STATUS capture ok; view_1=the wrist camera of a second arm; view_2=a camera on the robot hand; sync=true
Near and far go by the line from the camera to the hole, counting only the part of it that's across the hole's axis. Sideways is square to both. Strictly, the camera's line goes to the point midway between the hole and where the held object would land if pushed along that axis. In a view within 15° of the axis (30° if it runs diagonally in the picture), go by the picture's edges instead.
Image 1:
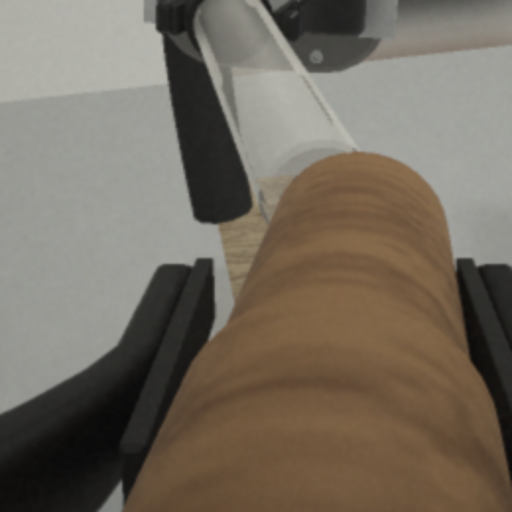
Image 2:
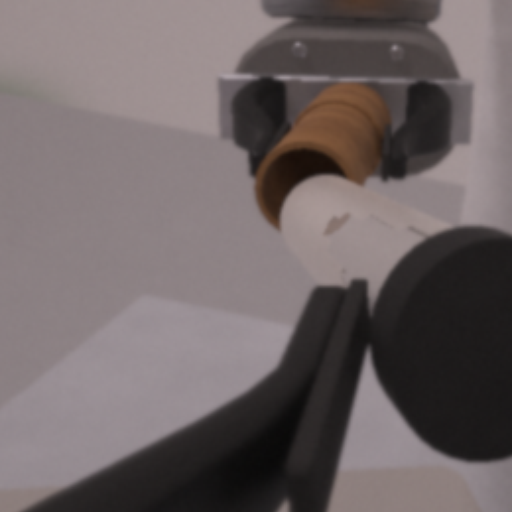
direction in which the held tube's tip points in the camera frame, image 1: [0.29, 0.40, -0.87]
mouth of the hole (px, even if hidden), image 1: (359, 236)
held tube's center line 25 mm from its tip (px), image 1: (282, 124)
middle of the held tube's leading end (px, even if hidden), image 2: (324, 218)
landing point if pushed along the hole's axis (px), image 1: (305, 236)
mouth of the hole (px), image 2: (305, 191)
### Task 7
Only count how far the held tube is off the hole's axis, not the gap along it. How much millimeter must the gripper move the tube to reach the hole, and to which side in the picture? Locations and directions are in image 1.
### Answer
7.5 mm to the right
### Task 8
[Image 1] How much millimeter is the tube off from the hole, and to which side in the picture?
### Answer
7.5 mm to the left
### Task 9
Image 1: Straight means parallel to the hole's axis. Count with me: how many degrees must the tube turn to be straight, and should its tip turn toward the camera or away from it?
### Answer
9 degrees, toward the camera.
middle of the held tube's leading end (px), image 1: (317, 194)
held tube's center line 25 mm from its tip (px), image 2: (350, 238)
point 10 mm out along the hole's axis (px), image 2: (296, 205)
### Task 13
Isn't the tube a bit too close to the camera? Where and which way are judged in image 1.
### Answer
No
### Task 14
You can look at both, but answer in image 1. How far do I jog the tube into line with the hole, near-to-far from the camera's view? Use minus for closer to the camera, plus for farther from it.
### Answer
-1.8 mm
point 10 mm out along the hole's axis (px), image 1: (362, 209)
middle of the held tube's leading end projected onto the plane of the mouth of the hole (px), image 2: (337, 193)
